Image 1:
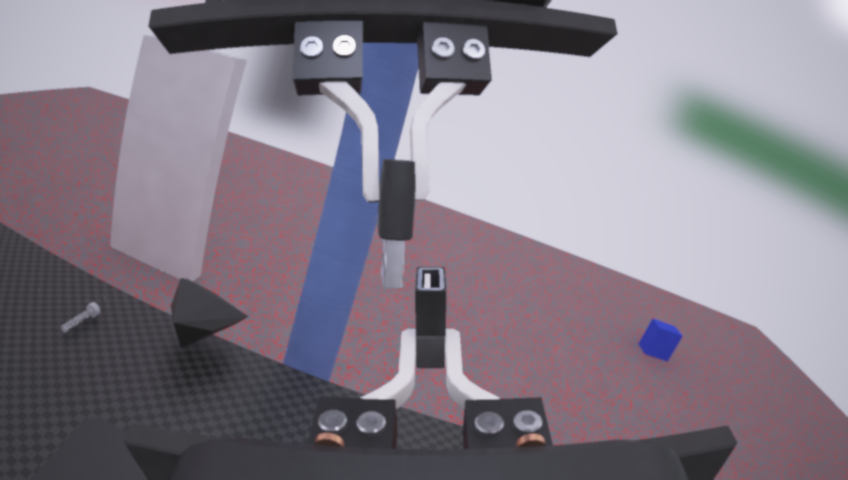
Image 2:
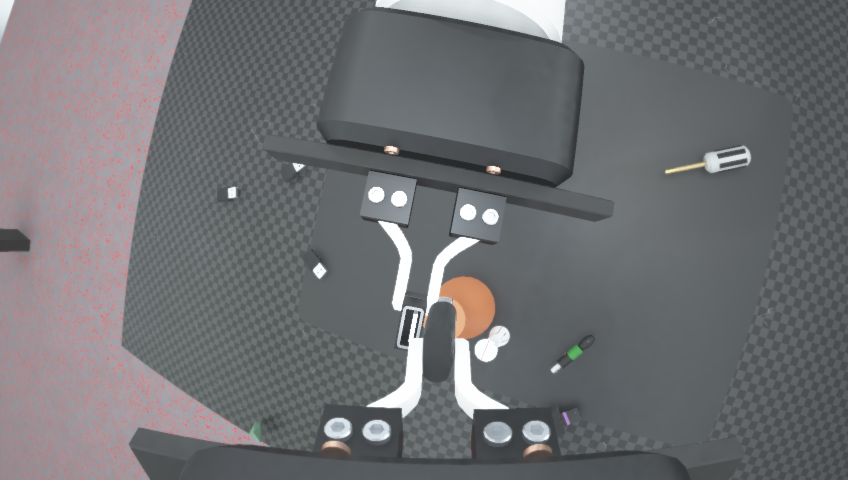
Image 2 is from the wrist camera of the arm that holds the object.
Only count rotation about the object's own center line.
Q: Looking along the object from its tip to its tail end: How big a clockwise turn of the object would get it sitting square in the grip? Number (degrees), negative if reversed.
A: 2
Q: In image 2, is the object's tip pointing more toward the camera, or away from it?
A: away
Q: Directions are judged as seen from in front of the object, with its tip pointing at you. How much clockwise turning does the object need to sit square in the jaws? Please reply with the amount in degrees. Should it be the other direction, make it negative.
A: 2
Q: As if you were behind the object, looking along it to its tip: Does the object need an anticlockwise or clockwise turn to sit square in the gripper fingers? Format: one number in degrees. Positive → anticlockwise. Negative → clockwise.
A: 2
